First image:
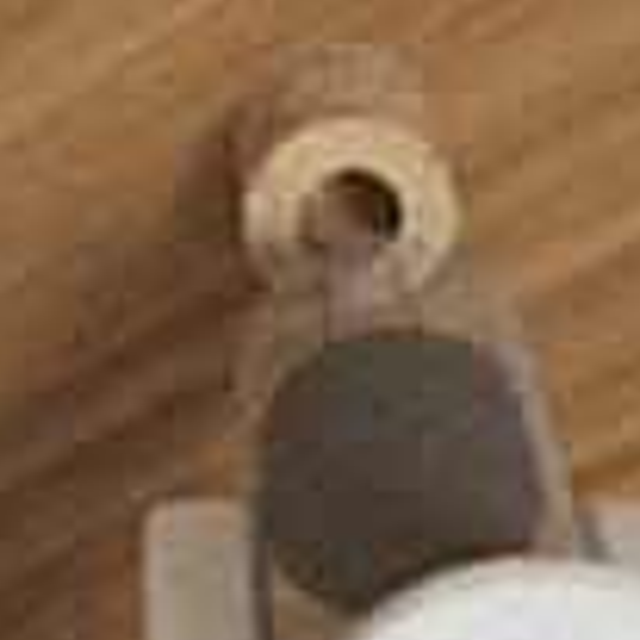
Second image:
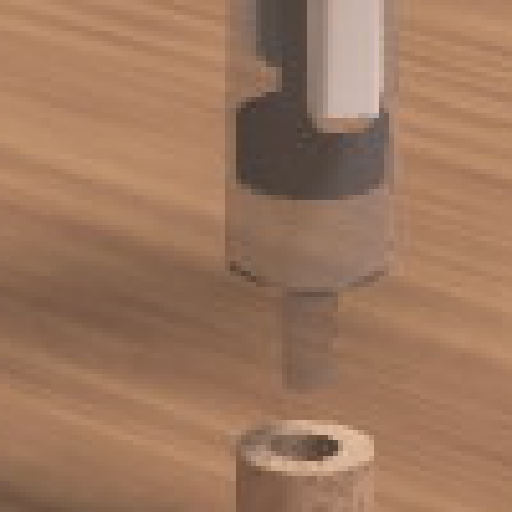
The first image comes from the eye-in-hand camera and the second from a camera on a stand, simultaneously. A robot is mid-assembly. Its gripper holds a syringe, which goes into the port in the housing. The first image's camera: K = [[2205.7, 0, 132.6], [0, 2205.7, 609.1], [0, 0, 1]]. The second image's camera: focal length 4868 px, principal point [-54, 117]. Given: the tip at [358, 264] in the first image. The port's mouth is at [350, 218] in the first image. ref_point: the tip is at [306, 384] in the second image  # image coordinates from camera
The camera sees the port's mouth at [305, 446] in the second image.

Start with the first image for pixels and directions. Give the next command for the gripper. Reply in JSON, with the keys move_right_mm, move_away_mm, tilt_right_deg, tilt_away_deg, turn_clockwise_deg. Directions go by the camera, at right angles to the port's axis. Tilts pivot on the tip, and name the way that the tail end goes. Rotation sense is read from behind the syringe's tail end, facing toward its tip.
{"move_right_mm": 0.0, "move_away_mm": 0.0, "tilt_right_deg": 0, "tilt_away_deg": 0, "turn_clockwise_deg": 0}
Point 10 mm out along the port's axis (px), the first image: [363, 290]
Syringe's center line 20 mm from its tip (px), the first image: [389, 429]
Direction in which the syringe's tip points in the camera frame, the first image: [0.00, -0.58, 0.82]
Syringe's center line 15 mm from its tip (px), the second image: [309, 240]
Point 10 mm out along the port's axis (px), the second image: [307, 351]
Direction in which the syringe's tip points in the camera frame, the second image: [0.01, 0.94, 0.33]
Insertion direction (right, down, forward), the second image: [0.01, 0.94, 0.33]
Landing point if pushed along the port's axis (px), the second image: [305, 446]
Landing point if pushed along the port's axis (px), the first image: [350, 218]
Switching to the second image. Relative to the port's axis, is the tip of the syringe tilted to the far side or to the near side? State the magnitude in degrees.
0.0 degrees
